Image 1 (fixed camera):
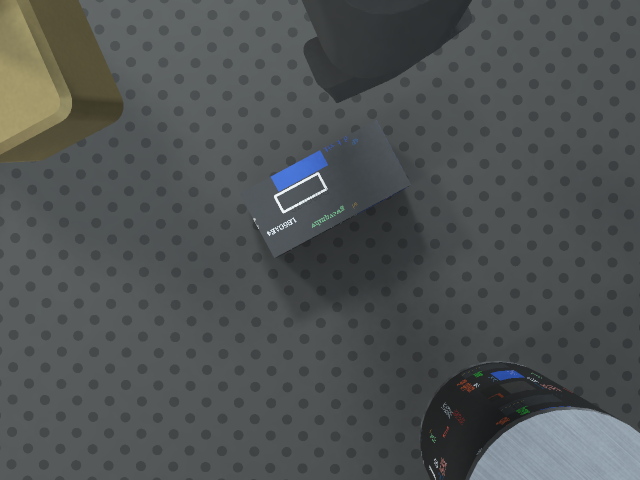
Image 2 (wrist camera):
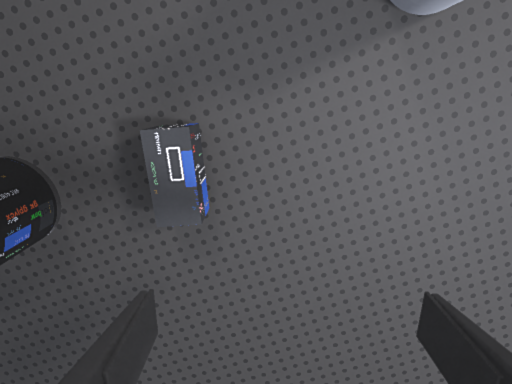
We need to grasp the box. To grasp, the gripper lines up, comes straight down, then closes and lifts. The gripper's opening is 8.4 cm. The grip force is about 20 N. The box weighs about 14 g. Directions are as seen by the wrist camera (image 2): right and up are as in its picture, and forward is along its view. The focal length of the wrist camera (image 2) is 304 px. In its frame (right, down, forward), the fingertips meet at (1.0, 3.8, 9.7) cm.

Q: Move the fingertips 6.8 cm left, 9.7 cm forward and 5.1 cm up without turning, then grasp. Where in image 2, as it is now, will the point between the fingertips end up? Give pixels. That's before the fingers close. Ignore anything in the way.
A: (165, 172)

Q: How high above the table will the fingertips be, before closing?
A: 2.2 cm

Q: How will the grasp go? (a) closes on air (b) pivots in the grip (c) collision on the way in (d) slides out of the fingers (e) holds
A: e
